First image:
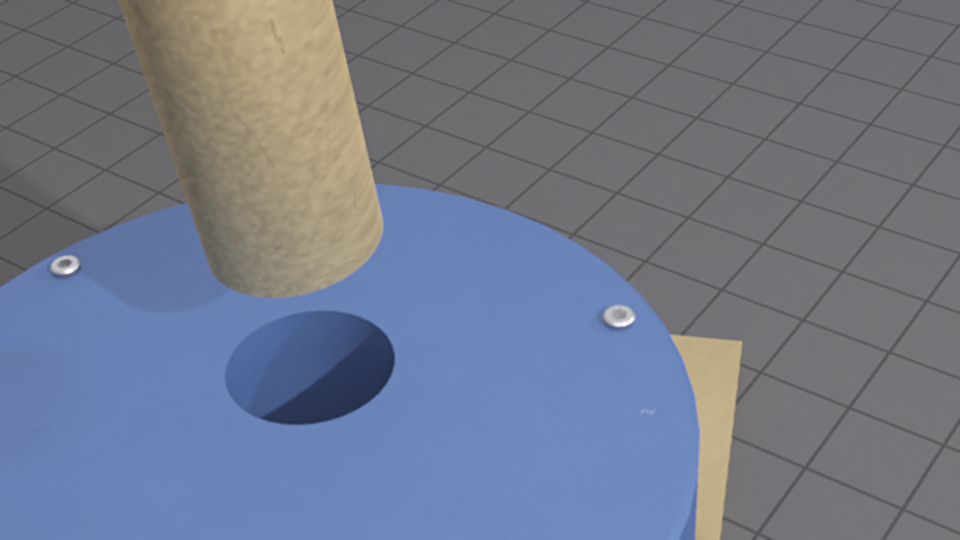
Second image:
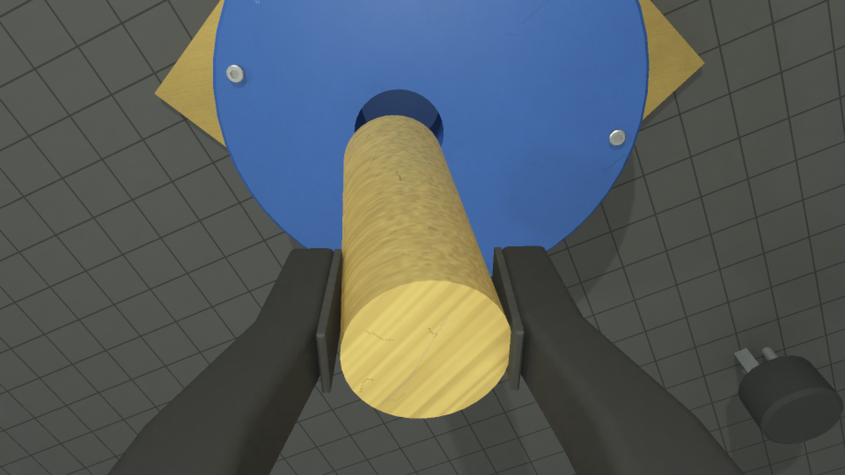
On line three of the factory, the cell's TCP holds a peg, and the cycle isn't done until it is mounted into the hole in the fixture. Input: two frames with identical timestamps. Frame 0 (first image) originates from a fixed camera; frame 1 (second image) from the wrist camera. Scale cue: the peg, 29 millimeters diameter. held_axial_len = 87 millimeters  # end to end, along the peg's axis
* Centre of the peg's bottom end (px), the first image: (295, 237)
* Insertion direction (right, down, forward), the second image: [-0.02, -0.47, 0.88]
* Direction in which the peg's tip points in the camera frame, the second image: [-0.11, -0.47, 0.88]
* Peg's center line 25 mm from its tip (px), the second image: (399, 199)
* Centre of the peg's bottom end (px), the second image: (393, 163)
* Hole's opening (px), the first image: (310, 365)
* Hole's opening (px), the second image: (399, 133)
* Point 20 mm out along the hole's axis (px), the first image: (294, 275)
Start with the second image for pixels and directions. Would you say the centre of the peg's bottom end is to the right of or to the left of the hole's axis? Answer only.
Left
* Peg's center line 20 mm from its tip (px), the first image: (266, 137)
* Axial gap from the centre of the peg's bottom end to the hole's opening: 27.2 mm
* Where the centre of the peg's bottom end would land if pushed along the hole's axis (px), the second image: (395, 133)
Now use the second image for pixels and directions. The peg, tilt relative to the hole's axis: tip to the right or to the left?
Left
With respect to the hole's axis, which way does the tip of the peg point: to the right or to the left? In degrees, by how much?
5° left
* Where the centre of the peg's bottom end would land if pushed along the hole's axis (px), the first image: (316, 362)
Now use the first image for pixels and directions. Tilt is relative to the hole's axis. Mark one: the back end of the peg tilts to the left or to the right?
left
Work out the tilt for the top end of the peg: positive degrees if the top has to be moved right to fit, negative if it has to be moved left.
+5°
